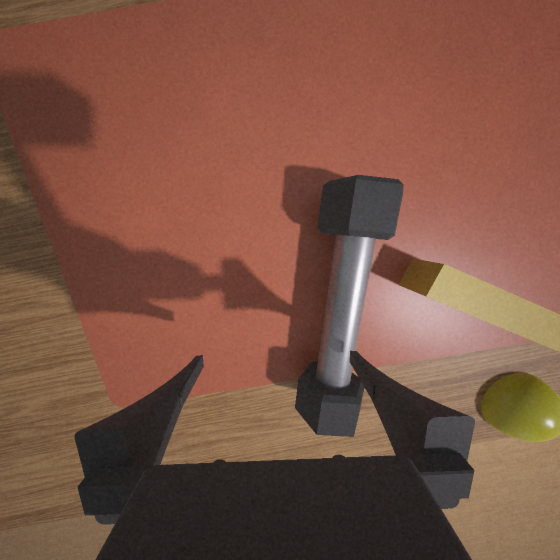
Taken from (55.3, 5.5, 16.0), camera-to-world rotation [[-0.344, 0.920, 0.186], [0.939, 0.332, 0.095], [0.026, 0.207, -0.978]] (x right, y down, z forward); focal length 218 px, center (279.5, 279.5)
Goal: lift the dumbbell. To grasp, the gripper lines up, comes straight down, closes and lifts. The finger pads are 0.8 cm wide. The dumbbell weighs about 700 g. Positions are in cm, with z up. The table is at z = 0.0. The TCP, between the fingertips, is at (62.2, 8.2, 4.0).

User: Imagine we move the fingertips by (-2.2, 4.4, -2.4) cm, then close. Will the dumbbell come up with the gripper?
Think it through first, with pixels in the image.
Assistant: Open fingertips: (282, 333) and (405, 329)
Their height above the table: 1.6 cm
Way in: clear.
The fingers overlap it by 1.7 cm from their tips.
Width at the pads: 2.4 cm
Once gripped, the pads press on it head-on.
Weight: about 700 g
Center of mass: (343, 311), 1.7 cm horizontally from the middle of where it's gripped
The pads can hold that.
Answer: Yes.

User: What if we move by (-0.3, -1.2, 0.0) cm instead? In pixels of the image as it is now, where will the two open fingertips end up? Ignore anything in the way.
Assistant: (185, 350) and (333, 346)

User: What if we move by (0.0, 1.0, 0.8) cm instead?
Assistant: (217, 373) and (370, 368)

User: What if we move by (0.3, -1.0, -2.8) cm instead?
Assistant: (201, 338) and (323, 334)
